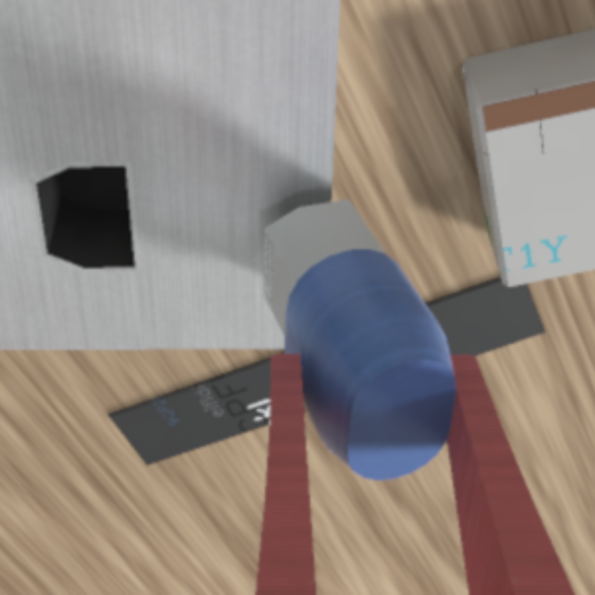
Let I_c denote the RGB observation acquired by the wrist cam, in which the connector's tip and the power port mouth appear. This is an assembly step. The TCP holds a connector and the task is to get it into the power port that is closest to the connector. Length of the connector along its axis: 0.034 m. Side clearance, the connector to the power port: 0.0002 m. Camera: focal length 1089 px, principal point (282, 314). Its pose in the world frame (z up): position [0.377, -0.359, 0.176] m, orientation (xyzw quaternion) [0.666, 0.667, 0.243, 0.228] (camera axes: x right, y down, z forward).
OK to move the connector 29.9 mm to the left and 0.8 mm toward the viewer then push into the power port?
No. Swing the connector's rear end 16.6° to the left and 2.1° away from the viewer, pivoting on its tip. Then make that move, and guide it straight in.
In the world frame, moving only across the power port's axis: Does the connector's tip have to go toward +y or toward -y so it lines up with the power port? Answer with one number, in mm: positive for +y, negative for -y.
-29.6
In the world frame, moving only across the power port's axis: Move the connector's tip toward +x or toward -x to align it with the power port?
-x
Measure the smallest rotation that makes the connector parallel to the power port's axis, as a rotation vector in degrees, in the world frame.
[17, 0, 0]
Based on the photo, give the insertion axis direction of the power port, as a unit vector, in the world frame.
[0.00, 0.00, -1.00]
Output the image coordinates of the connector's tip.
(304, 255)
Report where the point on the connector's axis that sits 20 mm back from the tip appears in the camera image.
(357, 345)
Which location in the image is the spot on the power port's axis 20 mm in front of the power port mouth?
(66, 311)
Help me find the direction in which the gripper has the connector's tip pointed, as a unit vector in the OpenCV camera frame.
[-0.31, -0.60, 0.74]
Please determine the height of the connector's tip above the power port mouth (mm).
3.3
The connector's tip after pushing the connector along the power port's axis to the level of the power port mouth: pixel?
(304, 241)
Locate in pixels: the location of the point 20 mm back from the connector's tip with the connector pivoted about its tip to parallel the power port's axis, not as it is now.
(310, 351)
